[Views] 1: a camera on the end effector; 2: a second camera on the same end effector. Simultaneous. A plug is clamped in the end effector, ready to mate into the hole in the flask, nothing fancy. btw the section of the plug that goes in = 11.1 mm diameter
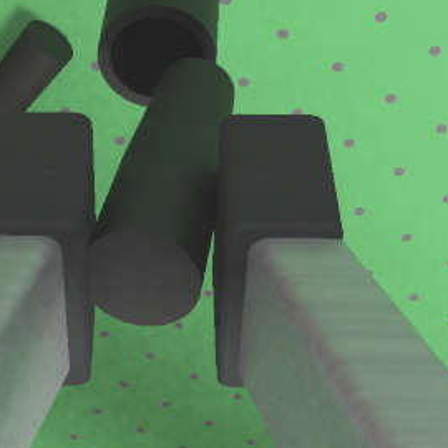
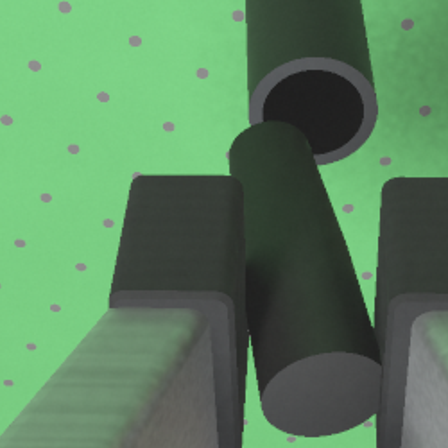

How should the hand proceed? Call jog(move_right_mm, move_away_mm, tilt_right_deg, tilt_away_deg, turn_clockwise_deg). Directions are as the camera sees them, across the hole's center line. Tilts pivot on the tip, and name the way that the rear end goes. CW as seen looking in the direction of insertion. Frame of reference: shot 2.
jog(5.2, 0.1, -7, -3, 0)
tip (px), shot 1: x=197, y=91
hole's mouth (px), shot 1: x=156, y=58
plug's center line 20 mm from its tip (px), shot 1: x=167, y=190
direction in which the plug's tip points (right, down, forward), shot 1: [0.19, -0.63, 0.75]
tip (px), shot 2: x=269, y=154
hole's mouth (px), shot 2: x=313, y=113
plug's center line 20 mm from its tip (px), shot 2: x=299, y=282
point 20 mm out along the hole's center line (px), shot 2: x=323, y=227
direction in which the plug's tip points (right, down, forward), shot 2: [-0.17, -0.73, 0.66]
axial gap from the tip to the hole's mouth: 7.1 mm
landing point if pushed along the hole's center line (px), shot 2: x=267, y=116
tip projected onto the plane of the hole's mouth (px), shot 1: x=199, y=58
